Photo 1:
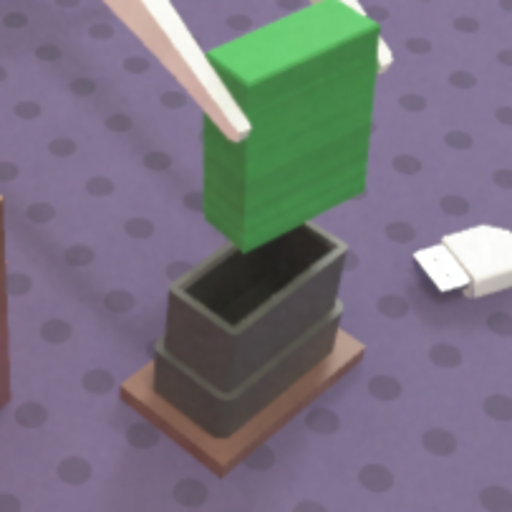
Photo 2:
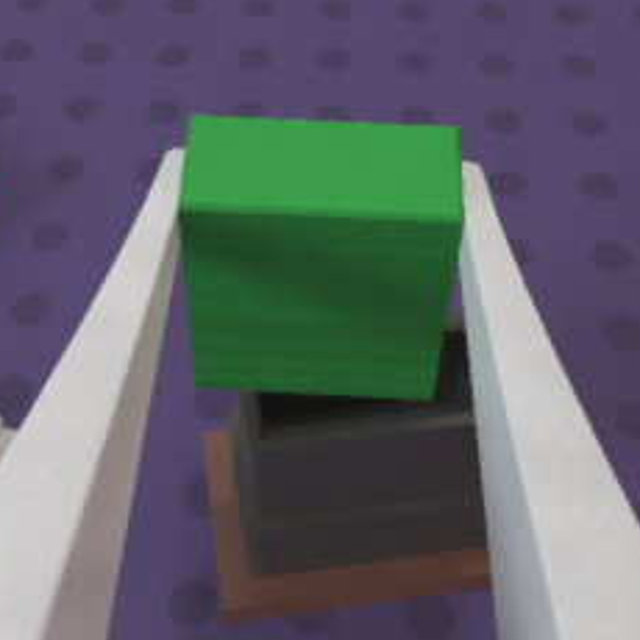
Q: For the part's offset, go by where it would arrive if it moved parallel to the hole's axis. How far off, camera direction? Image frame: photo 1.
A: 8.6 mm too far from the camera.
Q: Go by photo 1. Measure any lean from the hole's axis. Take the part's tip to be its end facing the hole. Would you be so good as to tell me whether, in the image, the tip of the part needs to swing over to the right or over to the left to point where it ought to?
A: It needs to swing 5° over to the left.
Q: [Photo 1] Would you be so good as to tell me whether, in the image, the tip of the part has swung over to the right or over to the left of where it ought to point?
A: It has swung 5° over to the right.
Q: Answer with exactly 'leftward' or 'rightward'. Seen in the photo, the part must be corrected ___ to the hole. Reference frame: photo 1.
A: leftward
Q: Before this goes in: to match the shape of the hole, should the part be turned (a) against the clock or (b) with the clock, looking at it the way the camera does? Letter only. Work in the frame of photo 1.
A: a
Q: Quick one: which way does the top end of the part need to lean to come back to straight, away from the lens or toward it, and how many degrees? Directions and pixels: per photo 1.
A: Toward the lens, 3°
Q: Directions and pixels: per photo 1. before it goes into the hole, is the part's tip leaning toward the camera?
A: yes
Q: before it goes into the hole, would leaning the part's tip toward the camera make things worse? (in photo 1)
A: yes
